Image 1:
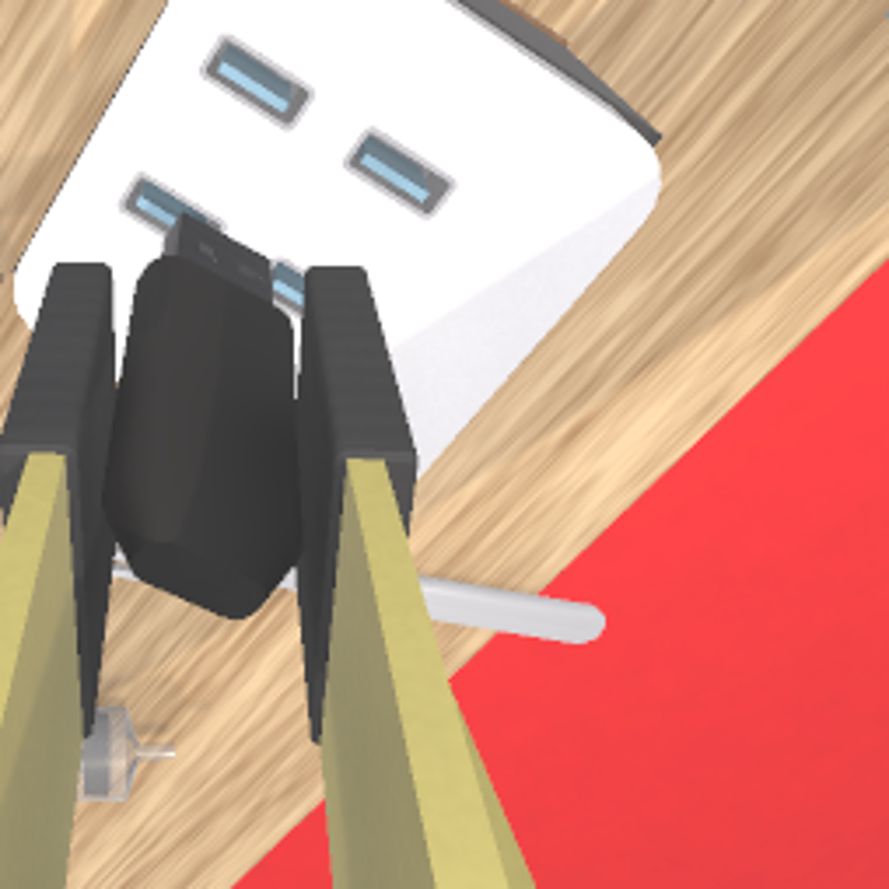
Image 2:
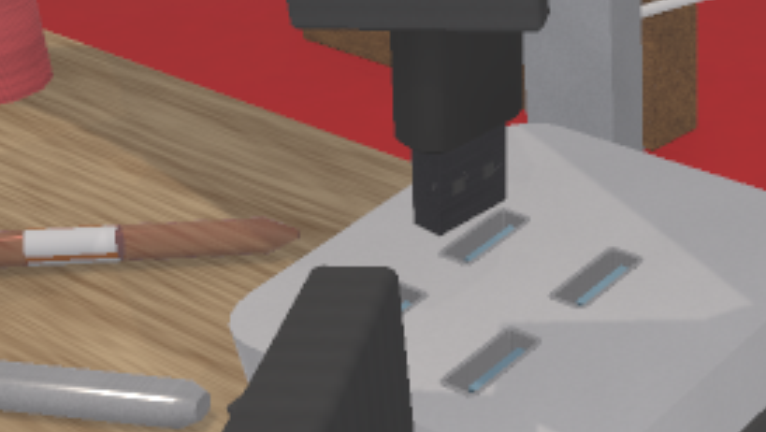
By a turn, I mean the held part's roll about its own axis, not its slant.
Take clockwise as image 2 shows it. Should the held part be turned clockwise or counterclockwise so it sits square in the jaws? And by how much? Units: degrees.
30 degrees counterclockwise

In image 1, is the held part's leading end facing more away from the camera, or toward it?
away

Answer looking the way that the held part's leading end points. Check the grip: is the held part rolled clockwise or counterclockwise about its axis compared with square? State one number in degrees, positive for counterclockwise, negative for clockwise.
-30
